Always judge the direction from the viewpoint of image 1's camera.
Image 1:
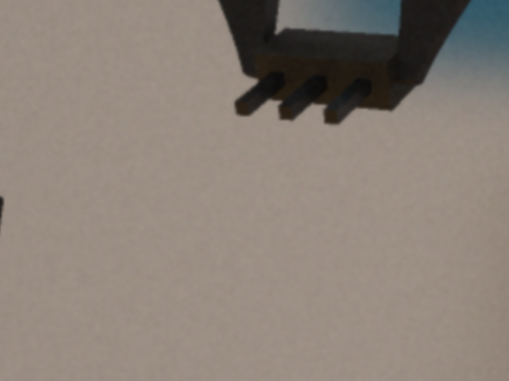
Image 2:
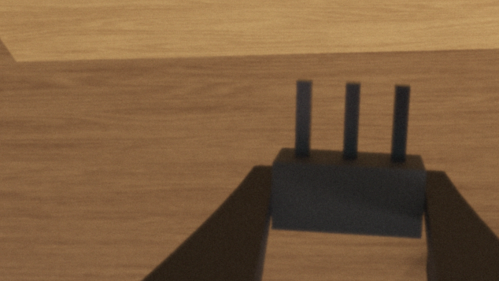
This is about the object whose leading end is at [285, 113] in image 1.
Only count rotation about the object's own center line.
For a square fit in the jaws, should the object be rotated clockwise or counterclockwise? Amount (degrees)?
Counterclockwise, 2 deg
